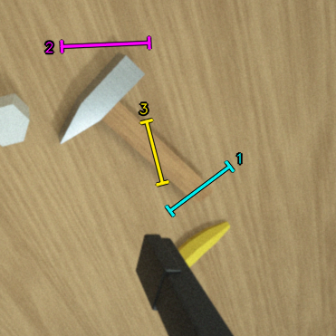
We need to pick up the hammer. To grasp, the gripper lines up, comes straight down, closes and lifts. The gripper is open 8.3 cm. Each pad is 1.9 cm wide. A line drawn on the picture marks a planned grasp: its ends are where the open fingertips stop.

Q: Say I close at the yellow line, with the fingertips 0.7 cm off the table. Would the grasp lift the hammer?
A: No.
